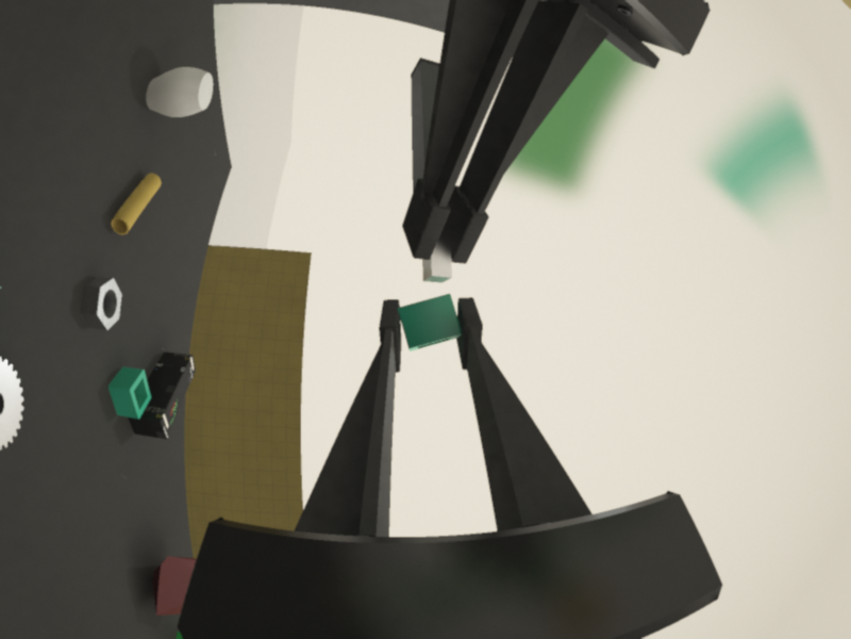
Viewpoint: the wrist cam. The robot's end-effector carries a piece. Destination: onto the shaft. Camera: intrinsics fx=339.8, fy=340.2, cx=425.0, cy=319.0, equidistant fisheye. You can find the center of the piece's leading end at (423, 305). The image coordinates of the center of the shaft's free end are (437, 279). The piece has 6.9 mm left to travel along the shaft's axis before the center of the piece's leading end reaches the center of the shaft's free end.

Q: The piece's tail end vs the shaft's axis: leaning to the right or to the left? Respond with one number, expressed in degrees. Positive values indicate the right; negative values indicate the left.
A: 14
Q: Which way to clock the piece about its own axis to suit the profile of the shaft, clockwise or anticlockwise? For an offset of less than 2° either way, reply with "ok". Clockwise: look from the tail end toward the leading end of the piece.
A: clockwise
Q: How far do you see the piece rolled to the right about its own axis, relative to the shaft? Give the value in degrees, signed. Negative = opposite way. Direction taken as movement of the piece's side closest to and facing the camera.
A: -22
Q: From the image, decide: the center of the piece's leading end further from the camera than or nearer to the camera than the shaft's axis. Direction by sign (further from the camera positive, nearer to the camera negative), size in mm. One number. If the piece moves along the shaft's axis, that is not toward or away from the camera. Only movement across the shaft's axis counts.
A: 20.7
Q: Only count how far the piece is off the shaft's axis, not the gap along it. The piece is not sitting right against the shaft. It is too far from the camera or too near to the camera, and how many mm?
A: Too far from the camera, by 20.7 mm.
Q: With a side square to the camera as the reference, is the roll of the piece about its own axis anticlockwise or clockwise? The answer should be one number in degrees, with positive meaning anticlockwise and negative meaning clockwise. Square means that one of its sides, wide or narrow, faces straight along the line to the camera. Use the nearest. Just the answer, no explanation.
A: -4
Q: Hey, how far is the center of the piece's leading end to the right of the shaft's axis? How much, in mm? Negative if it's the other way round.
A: -6.5
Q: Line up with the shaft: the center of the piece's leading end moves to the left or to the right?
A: right
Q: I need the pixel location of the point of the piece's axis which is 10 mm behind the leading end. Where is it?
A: (429, 325)
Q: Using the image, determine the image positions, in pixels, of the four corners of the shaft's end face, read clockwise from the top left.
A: (423, 281), (431, 275), (452, 277), (442, 282)
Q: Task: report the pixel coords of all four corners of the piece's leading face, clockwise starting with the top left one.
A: (397, 307), (450, 292), (446, 303), (400, 315)
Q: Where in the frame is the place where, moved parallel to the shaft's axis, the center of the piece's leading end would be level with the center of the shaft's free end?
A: (423, 290)
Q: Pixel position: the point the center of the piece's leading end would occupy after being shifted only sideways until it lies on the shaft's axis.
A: (438, 295)
